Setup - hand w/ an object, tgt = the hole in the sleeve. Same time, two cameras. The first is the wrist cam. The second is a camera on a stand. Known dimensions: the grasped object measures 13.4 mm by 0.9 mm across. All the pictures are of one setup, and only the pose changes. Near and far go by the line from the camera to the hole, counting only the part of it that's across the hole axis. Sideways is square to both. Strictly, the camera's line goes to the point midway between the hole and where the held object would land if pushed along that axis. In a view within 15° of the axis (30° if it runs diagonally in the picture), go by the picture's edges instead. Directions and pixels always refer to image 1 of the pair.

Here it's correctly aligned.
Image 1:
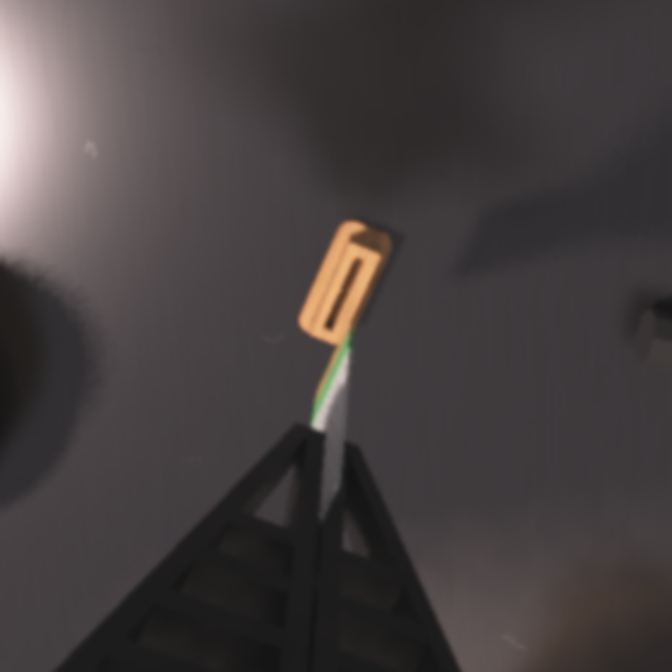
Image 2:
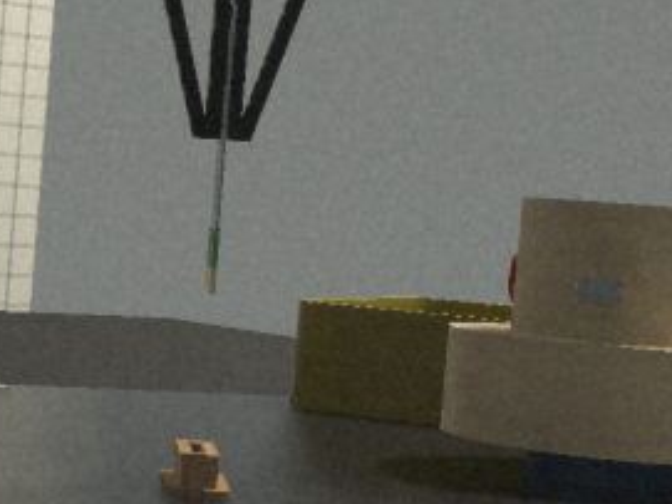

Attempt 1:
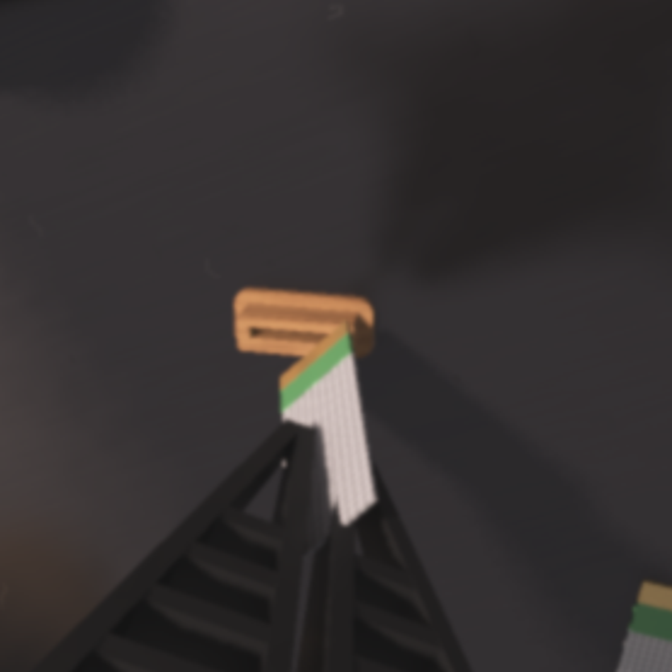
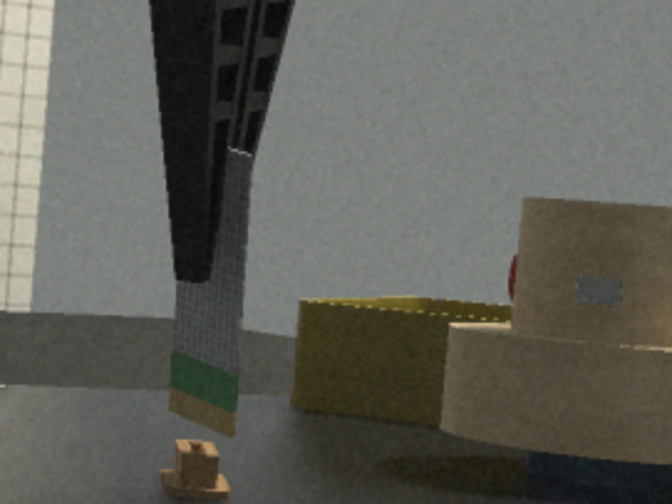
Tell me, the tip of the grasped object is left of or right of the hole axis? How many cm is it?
right, 0.36 cm

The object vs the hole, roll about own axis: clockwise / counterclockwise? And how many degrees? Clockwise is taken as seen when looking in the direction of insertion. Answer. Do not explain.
counterclockwise, 43 degrees

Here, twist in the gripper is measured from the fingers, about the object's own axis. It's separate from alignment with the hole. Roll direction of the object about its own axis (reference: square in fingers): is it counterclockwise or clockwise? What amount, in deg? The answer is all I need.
clockwise, 24 degrees

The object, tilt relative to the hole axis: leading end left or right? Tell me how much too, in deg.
left, 15 degrees

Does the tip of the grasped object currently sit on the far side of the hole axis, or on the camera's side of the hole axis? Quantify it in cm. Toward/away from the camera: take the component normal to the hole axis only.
camera's side, 0.20 cm
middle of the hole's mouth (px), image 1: x=295, y=337
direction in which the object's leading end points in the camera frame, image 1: [-0.11, -0.32, 0.94]
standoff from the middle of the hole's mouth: 0.41 cm

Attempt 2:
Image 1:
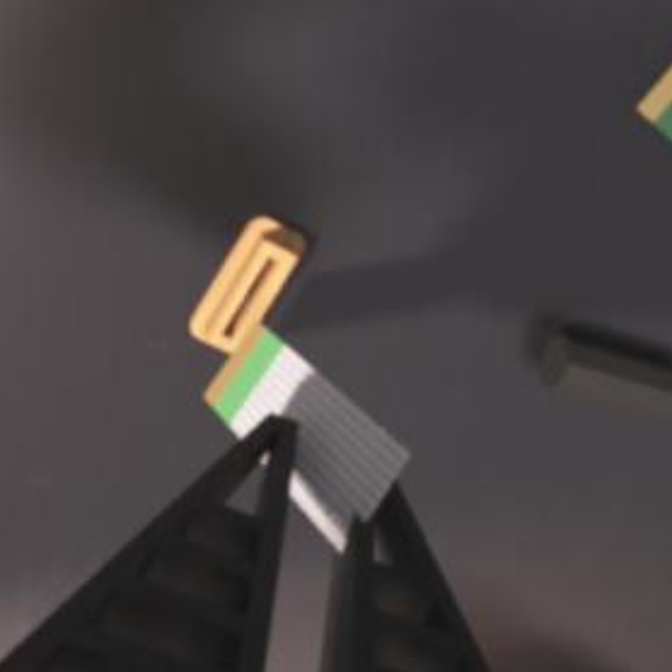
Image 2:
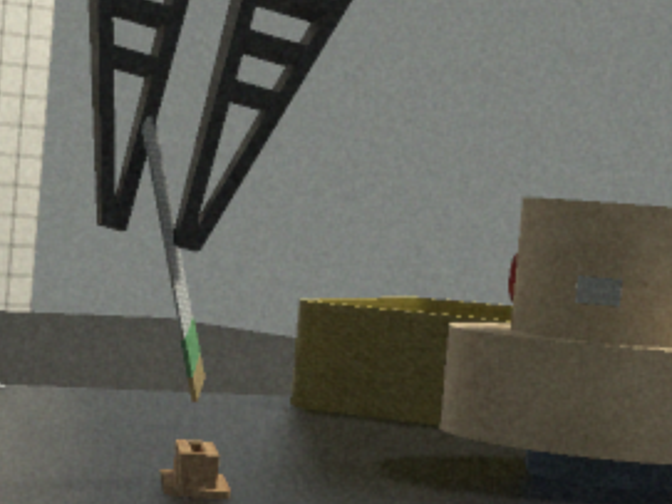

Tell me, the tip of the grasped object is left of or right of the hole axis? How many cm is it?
left, 0.43 cm

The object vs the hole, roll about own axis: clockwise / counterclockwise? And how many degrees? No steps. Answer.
clockwise, 8 degrees

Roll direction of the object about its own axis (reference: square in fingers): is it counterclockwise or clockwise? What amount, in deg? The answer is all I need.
clockwise, 14 degrees

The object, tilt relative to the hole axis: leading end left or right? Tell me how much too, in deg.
left, 18 degrees

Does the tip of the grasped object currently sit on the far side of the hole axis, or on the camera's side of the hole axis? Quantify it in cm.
far side, 0.54 cm
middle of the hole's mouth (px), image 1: x=250, y=298
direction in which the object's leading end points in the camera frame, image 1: [-0.51, -0.24, 0.83]
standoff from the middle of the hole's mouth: 0.82 cm
